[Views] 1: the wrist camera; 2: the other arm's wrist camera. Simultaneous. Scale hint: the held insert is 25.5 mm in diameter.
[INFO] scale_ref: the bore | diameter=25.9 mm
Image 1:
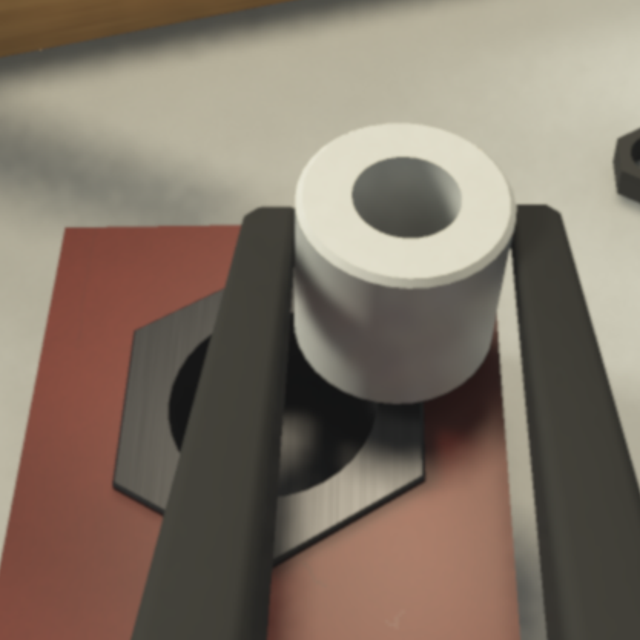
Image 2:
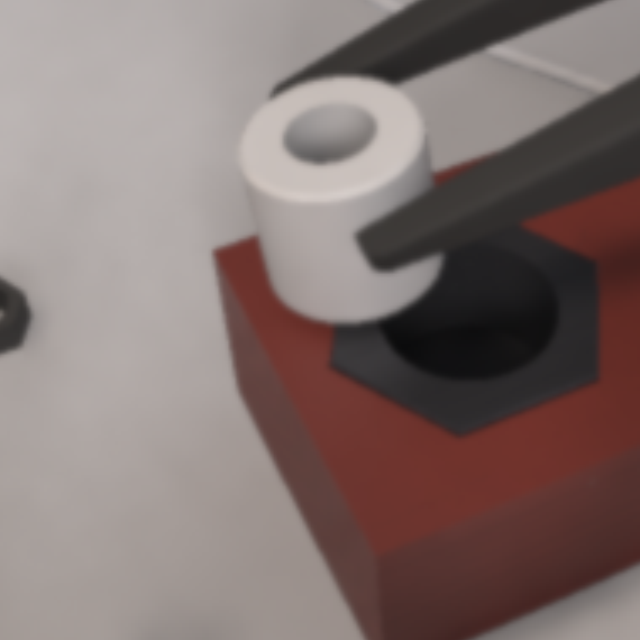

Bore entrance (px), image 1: x=273, y=400
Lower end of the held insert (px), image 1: x=394, y=319
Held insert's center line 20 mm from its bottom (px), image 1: x=405, y=216
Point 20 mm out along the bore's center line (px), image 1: x=257, y=312
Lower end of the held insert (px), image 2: x=355, y=256
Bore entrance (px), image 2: x=468, y=309
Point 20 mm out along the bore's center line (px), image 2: x=469, y=208
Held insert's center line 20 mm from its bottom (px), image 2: x=333, y=152
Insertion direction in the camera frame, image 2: [0.04, 0.64, 0.77]
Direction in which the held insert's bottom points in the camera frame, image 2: [0.14, 0.66, 0.74]
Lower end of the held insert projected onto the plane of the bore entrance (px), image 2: x=356, y=263
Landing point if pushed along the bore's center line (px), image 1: x=394, y=325
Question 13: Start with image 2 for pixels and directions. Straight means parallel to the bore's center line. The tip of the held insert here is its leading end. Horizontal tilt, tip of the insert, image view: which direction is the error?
Right
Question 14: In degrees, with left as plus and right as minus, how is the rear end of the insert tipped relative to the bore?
+6°
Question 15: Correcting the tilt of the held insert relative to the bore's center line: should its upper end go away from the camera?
No
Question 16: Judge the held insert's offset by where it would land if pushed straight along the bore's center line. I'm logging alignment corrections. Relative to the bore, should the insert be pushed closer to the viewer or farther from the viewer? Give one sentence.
It should be pushed closer to the viewer.
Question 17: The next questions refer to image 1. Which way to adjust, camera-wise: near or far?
Near.
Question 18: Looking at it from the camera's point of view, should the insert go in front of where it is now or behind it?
front
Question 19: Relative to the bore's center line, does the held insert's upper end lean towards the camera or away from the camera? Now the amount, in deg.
Away, 4 degrees
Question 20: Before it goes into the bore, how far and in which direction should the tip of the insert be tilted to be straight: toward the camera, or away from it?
4° away from the camera
